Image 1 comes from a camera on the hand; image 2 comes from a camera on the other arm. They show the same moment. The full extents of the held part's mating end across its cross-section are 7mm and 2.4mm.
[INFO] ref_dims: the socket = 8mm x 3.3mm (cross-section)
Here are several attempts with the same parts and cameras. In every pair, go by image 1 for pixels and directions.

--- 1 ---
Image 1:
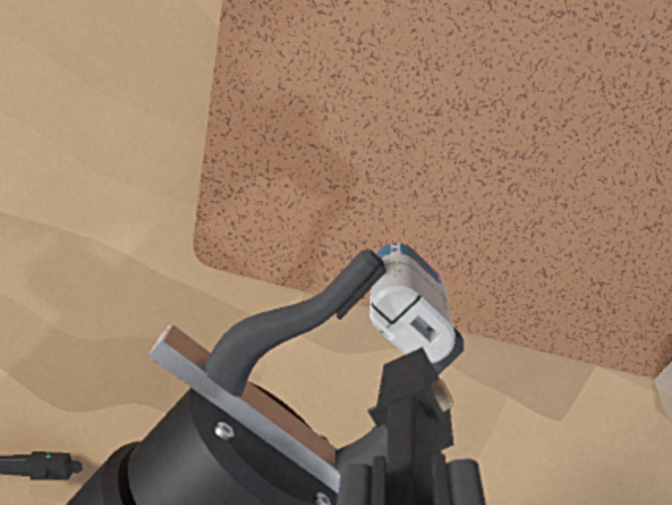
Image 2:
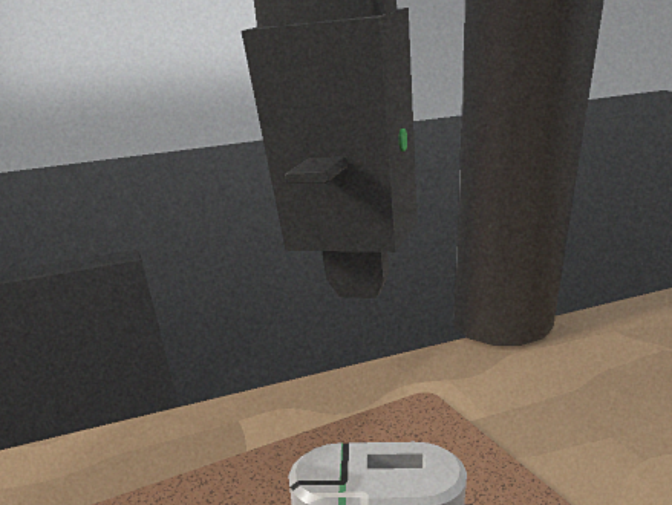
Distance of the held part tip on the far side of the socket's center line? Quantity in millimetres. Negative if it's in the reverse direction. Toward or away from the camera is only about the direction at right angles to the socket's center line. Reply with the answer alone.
-3.3
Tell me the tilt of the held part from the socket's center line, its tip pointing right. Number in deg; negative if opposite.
2
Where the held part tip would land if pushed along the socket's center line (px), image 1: (413, 318)
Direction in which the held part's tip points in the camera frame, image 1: [0.02, -0.46, 0.89]

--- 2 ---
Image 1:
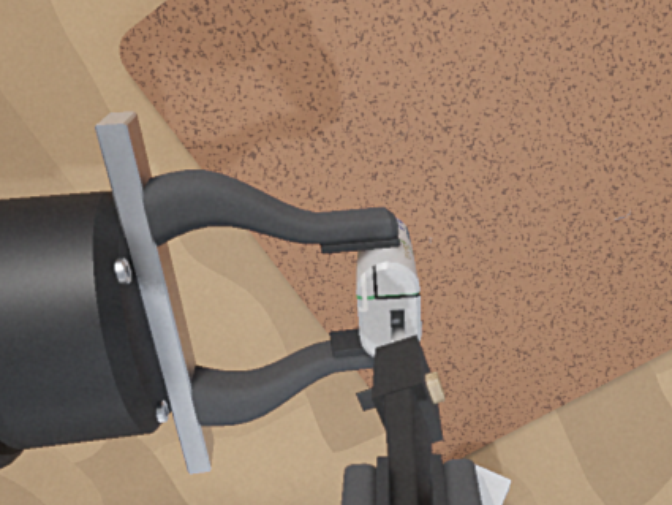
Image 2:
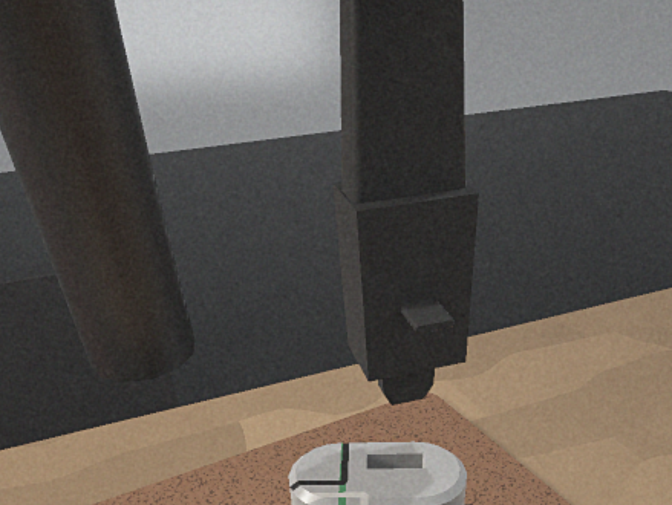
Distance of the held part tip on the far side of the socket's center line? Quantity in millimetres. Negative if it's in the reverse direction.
1.5
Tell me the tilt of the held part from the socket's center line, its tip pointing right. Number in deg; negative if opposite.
2
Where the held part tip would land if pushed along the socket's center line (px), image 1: (402, 330)
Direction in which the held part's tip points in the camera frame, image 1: [-0.03, -0.52, 0.86]
